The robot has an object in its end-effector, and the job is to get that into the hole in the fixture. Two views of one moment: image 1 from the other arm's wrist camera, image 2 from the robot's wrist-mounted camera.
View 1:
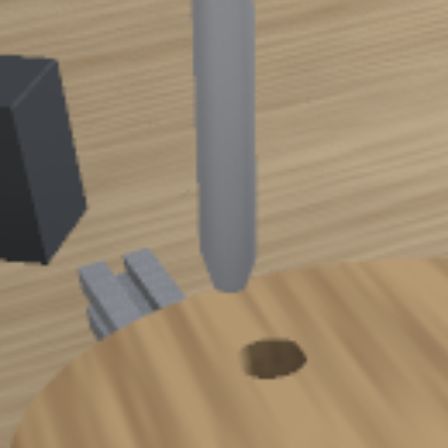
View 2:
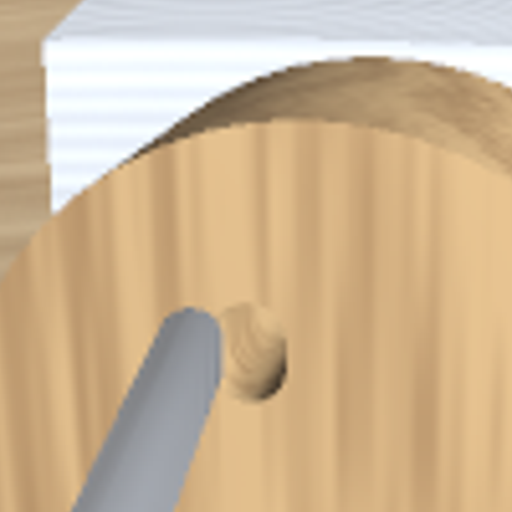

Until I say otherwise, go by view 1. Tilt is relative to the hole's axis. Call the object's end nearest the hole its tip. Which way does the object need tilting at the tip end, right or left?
Right

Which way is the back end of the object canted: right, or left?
It's canted right.

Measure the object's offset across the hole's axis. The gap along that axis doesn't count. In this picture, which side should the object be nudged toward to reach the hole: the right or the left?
It should be nudged toward the right.

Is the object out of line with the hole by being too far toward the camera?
No

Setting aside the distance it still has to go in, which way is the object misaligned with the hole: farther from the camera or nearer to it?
Farther
